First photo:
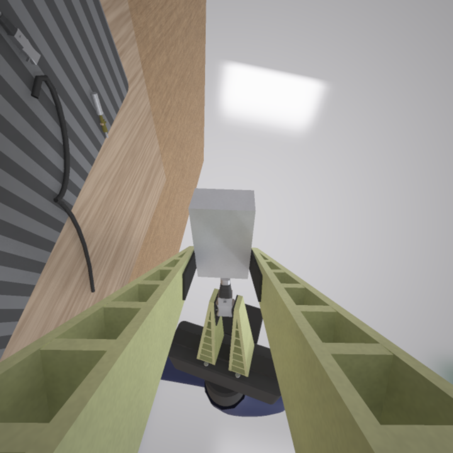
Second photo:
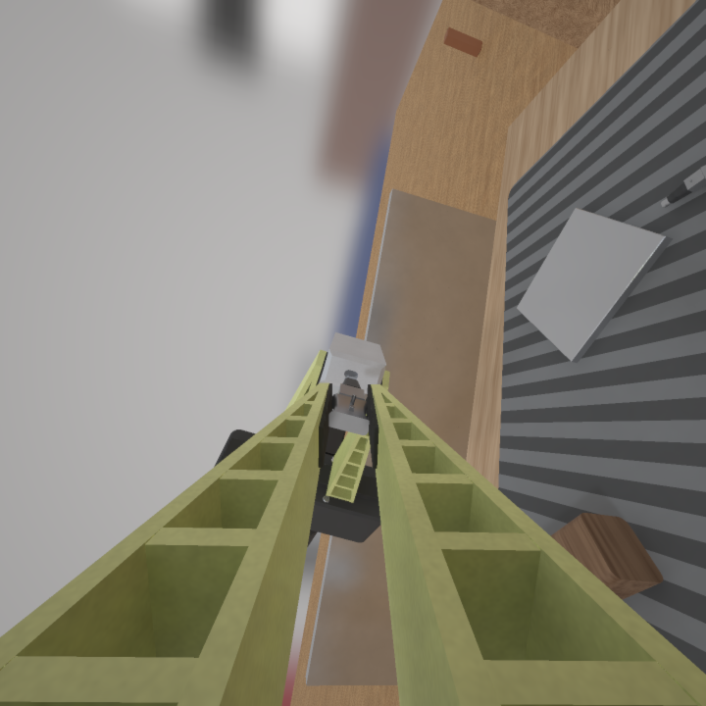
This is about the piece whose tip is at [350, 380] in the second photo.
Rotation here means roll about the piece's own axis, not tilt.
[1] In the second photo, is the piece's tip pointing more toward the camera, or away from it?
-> Away
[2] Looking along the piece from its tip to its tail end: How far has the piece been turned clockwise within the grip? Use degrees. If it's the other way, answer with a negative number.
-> -14.2
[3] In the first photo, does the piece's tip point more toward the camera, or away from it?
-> Toward
